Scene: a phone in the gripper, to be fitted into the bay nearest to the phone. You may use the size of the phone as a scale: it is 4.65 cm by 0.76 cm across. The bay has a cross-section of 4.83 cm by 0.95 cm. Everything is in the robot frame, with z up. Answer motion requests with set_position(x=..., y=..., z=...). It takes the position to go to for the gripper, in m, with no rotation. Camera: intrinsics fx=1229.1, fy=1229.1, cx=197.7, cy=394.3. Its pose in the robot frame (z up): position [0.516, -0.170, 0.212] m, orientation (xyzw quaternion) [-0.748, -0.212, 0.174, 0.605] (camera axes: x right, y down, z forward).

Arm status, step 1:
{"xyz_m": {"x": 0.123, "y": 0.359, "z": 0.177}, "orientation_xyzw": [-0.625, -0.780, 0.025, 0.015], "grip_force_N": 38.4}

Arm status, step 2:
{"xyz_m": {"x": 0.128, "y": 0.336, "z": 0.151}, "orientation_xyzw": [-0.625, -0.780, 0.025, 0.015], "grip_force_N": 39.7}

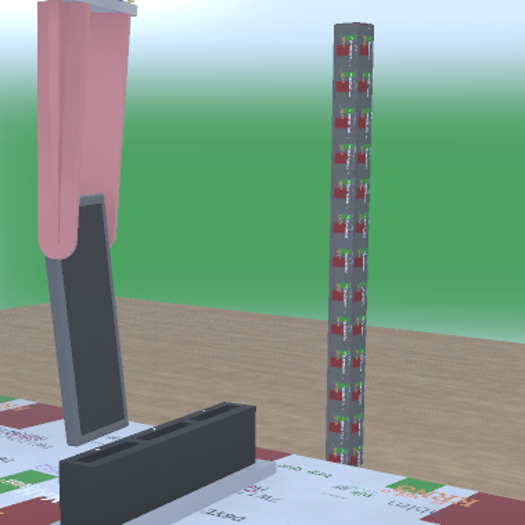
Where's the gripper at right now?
{"x": 0.128, "y": 0.336, "z": 0.151}
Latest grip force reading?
39.7 N
